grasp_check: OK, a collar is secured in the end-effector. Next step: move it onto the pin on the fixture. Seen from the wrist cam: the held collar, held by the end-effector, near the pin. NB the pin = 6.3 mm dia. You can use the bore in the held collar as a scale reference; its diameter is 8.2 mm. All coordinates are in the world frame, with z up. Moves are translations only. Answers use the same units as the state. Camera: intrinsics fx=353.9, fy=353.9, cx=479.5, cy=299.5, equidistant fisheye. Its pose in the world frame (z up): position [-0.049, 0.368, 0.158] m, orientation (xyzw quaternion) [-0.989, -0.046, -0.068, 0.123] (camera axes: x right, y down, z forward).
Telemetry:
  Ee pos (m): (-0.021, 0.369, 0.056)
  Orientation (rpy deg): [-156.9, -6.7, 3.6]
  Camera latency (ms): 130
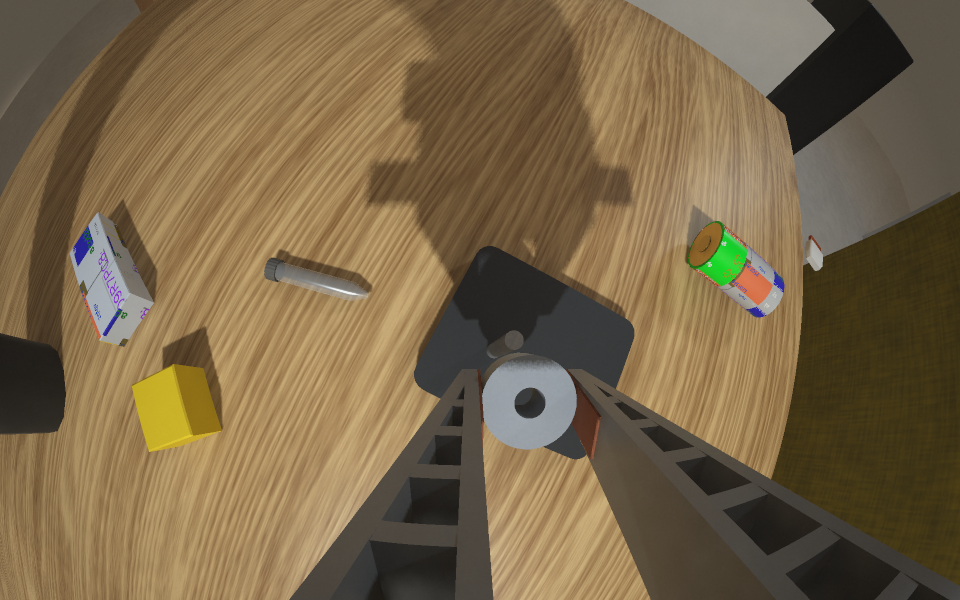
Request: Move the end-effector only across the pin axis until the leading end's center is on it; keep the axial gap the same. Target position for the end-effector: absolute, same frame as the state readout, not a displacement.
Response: (-0.023, 0.386, 0.056)

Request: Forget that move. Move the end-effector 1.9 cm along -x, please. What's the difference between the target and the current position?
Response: (-0.019, 0.000, 0.000)
